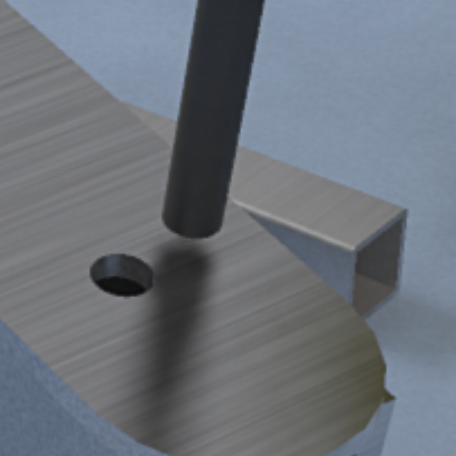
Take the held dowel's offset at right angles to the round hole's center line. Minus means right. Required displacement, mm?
4.6 mm

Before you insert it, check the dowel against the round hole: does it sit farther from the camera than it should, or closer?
Farther

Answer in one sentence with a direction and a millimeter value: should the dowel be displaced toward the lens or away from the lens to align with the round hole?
It should be displaced 5.6 mm toward the lens.

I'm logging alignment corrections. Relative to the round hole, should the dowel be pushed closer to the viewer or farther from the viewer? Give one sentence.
It should be pushed closer to the viewer.
